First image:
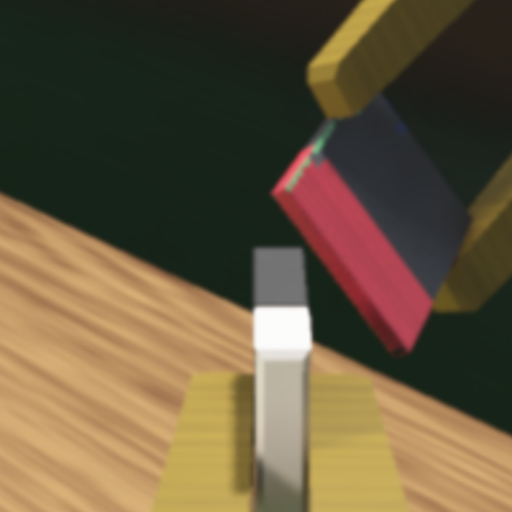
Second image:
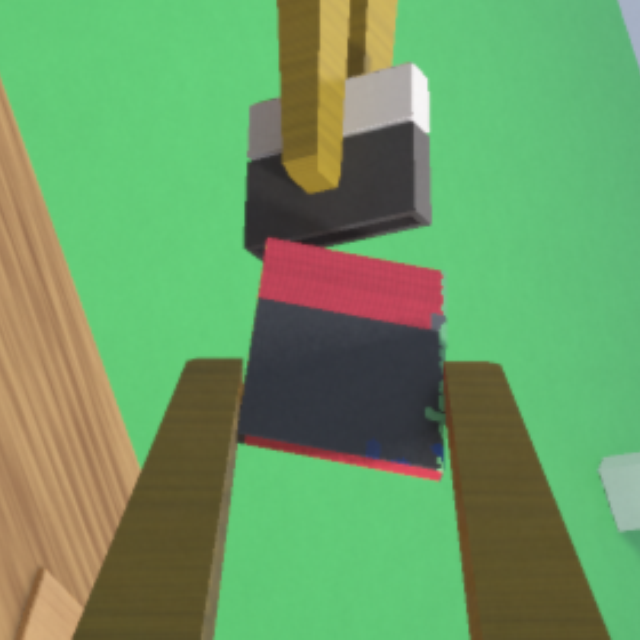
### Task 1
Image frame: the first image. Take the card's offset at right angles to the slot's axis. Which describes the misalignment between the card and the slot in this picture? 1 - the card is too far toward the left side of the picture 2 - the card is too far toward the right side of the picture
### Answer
2
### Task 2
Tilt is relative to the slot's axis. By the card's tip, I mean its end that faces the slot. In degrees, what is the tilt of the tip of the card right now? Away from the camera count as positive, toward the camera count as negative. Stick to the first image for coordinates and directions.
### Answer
+5°
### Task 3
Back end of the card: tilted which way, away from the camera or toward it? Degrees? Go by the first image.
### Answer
Toward the camera, 5°
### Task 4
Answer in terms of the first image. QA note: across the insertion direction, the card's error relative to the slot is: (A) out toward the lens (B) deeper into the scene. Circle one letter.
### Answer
A
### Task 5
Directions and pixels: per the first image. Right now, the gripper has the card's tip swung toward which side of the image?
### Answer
Left
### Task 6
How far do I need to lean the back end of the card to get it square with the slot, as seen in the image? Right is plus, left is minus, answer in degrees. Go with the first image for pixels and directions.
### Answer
-21°
